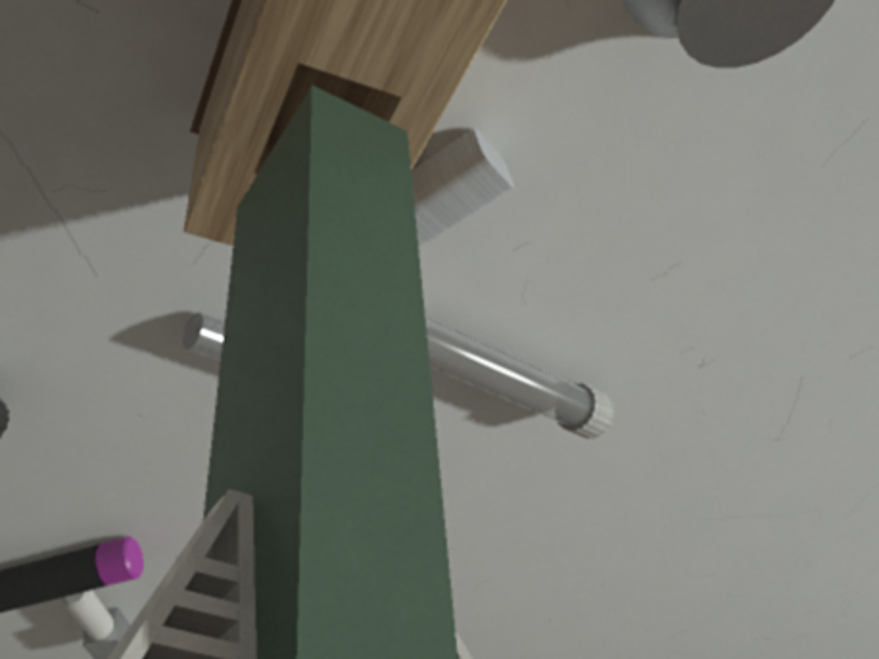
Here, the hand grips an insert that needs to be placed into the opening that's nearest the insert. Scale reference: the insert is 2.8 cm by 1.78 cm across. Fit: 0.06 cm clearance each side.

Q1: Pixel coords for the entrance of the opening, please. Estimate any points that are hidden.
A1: (320,146)
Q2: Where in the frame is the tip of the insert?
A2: (319,170)
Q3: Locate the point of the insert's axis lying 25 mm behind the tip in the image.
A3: (317,271)
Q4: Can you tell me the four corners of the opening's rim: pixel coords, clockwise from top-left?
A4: (297,62), (402,97), (339,219), (246,191)
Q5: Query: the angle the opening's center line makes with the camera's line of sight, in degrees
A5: 36.1
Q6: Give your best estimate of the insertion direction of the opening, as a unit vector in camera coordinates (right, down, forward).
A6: [0.02, -0.74, 0.67]
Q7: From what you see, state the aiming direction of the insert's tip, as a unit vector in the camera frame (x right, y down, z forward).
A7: [0.02, -0.74, 0.68]
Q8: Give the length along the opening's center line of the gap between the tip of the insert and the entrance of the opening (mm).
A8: 9.5
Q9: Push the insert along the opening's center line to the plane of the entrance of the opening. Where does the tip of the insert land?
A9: (319,137)
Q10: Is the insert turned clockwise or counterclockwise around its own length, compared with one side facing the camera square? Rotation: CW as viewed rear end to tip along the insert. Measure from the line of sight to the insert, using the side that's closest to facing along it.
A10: Clockwise
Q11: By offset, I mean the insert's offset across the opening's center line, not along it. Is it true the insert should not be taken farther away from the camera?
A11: No
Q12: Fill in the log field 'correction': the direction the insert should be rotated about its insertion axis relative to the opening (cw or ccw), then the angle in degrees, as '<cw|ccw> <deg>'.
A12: ccw 8.1
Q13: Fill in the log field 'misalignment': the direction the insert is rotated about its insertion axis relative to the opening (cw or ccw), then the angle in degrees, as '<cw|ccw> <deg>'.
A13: cw 8.1
